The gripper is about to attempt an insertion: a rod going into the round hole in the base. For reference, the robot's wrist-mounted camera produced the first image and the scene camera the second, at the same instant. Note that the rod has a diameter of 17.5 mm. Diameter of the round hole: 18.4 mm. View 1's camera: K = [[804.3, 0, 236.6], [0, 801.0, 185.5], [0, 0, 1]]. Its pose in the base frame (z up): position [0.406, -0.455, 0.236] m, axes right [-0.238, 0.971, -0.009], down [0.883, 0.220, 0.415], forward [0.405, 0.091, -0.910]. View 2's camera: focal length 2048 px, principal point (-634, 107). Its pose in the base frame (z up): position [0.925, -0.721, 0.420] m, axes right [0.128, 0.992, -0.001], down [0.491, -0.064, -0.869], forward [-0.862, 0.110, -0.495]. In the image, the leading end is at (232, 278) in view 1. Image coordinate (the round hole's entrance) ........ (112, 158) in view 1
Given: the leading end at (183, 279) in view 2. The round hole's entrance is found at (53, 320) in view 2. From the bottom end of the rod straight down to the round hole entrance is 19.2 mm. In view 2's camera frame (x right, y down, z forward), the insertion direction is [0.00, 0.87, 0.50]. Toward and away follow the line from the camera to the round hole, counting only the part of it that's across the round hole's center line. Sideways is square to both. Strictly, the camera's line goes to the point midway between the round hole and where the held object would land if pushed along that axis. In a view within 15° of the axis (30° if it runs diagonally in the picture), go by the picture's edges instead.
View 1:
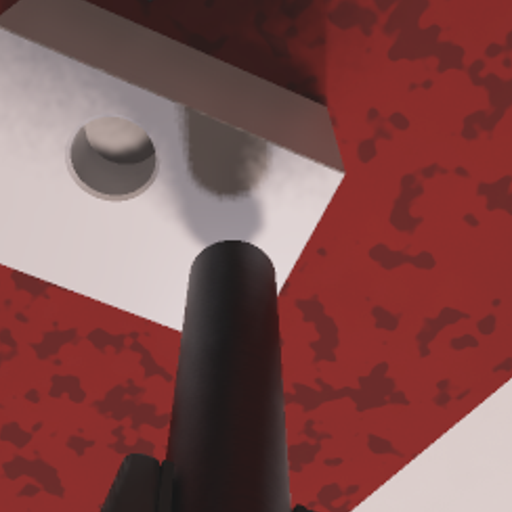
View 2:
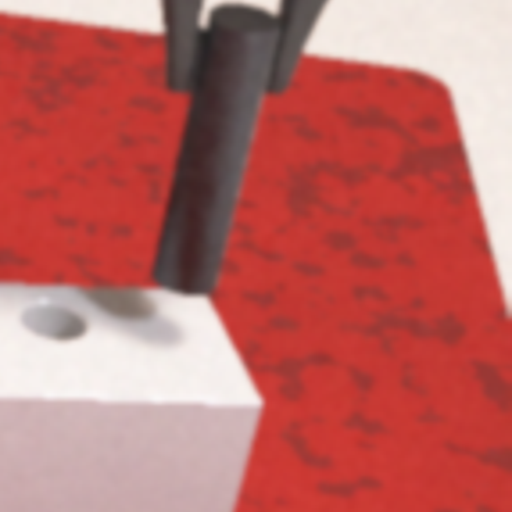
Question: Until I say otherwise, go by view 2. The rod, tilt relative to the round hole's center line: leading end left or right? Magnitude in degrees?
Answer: 0°
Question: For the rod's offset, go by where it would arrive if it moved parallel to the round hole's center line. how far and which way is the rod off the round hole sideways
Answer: 31.1 mm right
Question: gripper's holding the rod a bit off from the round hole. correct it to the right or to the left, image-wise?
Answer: to the left
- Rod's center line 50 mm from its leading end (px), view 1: (226, 455)
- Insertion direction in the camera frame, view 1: [0.01, -0.41, 0.91]
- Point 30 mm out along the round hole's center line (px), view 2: (71, 232)
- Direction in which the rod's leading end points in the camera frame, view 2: [0.00, 0.87, 0.49]
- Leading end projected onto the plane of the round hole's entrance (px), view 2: (170, 335)
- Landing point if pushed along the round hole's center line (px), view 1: (233, 233)
